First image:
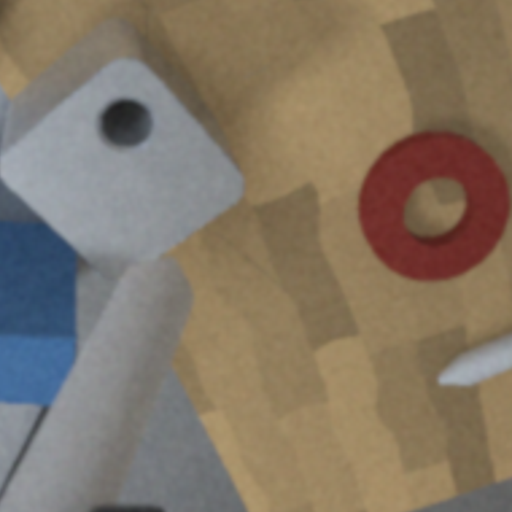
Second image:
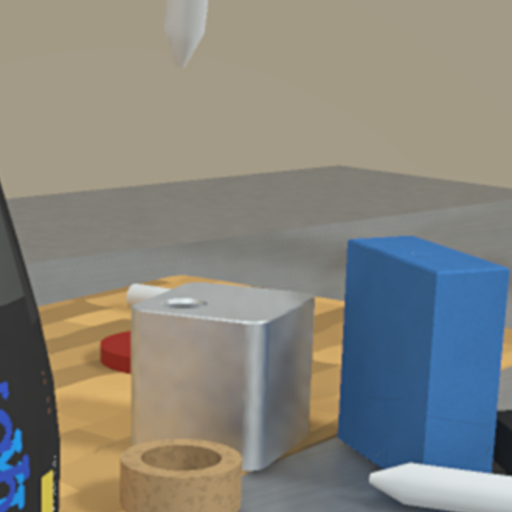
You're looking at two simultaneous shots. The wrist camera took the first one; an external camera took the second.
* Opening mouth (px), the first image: [127, 125]
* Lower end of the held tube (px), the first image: [169, 264]
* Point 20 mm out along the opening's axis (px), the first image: [133, 157]
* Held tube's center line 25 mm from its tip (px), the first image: [131, 348]
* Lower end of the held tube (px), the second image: [180, 65]
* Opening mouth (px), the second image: [183, 303]
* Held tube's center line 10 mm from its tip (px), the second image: [184, 30]
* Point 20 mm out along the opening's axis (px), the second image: [184, 236]
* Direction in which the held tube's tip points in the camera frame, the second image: [-0.08, 0.81, 0.59]
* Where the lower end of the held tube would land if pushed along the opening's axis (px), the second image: [177, 302]
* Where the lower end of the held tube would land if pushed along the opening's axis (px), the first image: [138, 121]
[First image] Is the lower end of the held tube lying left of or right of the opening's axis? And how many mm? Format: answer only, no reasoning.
Right, 3 mm
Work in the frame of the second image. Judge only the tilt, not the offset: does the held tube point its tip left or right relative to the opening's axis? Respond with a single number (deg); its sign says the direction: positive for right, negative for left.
-6
